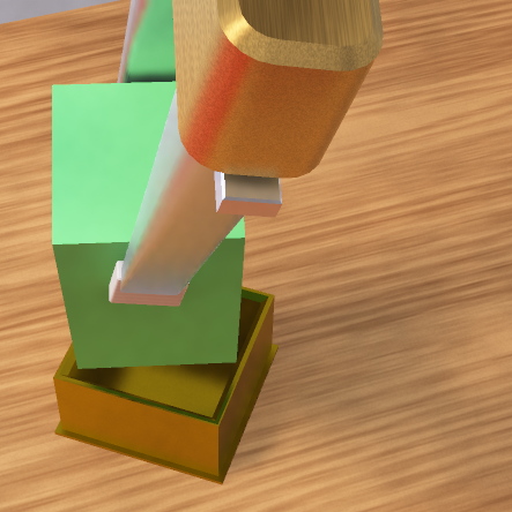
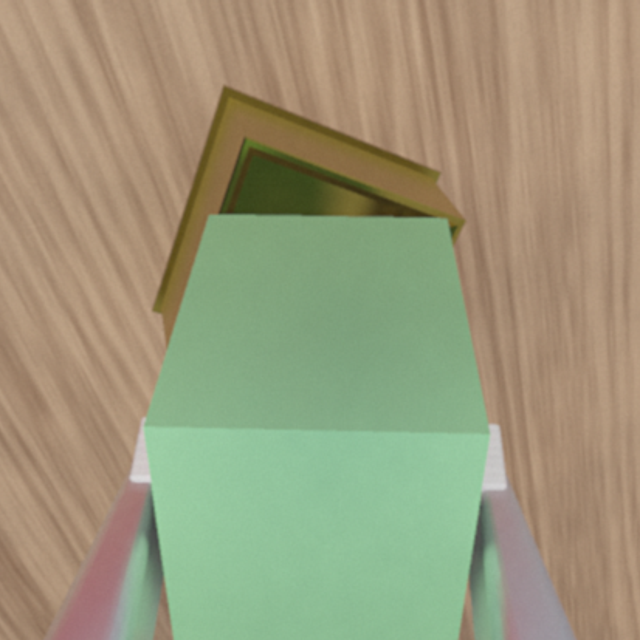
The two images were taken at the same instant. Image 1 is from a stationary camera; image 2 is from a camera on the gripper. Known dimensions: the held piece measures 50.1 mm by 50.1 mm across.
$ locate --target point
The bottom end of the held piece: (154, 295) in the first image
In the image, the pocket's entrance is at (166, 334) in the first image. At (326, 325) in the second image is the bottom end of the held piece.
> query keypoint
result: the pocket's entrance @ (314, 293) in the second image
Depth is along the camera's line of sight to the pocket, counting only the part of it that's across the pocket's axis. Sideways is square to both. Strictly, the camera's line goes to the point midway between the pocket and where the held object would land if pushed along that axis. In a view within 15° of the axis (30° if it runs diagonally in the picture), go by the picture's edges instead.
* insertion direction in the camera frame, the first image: [-0.02, 0.60, 0.80]
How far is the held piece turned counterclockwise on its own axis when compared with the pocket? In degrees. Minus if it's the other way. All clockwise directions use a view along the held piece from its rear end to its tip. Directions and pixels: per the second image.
+23
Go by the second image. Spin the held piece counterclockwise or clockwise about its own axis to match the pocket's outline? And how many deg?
23° clockwise
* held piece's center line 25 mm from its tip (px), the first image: (152, 258)
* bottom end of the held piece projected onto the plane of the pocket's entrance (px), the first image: (157, 338)
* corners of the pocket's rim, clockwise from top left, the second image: (254, 157), (447, 230), (362, 402), (185, 353)
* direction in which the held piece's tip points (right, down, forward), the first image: [-0.04, 0.41, 0.91]
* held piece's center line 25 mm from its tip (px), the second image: (323, 381)
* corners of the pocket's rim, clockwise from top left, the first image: (125, 261), (261, 299), (211, 414), (67, 371)
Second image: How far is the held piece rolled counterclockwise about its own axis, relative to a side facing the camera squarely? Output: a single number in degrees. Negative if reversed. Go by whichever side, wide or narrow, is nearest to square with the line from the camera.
+2
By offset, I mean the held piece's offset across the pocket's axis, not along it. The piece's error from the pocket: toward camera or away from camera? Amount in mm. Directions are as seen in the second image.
Toward camera, 3.4 mm.
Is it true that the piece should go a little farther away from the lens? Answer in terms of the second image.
Yes
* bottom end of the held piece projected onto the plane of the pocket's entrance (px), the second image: (308, 281)
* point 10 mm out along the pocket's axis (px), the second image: (321, 311)
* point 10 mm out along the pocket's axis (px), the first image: (165, 316)
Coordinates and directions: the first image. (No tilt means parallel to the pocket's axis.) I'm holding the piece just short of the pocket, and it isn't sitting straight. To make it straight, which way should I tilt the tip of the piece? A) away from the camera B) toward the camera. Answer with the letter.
B
